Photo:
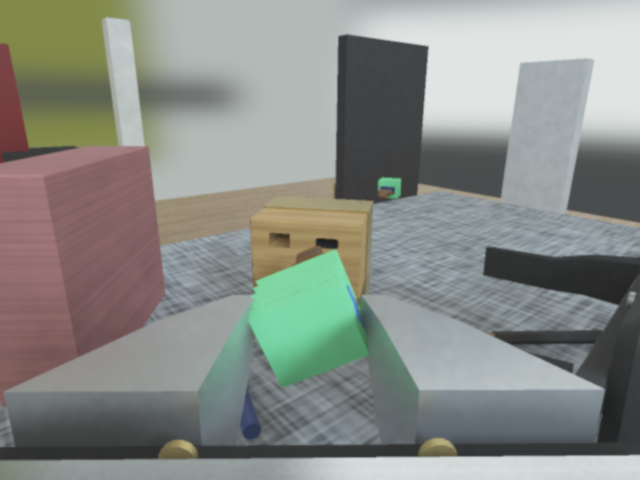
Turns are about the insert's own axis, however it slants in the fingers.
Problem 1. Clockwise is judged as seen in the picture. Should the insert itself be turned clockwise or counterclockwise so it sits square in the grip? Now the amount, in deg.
Clockwise, 23 deg
